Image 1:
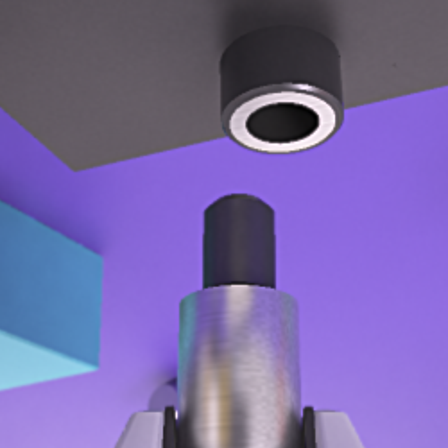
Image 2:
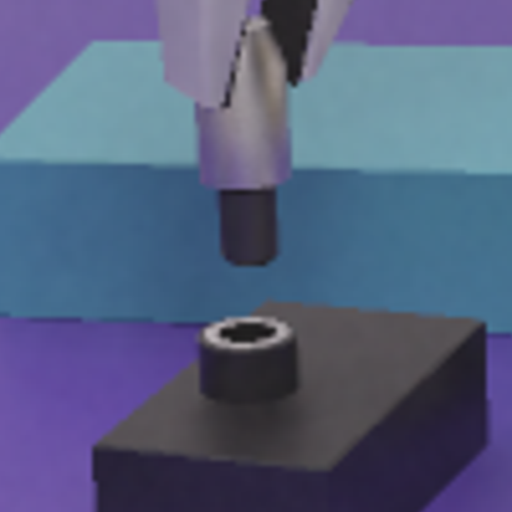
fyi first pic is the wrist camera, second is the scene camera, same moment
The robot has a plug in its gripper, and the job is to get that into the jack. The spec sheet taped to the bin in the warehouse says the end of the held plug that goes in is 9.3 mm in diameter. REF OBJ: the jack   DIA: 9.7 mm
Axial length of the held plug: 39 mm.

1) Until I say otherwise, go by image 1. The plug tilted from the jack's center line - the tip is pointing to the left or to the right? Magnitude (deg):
Right, 1°
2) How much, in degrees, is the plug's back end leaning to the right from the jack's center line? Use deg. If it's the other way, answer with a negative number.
-1
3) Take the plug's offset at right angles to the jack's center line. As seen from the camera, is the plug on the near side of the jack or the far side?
far
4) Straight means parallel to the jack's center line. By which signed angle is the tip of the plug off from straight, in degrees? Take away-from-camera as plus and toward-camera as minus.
-2°
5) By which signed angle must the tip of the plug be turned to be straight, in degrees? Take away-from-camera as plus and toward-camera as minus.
+2°
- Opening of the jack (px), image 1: (282, 123)
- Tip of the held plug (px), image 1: (239, 204)
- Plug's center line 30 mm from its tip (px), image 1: (239, 433)
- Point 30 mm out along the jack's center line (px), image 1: (293, 342)
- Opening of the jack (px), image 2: (247, 332)
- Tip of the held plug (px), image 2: (251, 261)
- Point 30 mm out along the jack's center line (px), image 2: (237, 152)
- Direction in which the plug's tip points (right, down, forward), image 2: [0.07, 0.95, 0.29]
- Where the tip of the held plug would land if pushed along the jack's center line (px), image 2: (253, 317)
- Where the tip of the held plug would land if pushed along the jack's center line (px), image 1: (237, 141)
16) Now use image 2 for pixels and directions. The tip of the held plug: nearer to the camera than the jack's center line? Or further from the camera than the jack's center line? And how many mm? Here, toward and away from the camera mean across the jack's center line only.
Further, 7 mm
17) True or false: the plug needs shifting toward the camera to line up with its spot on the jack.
True
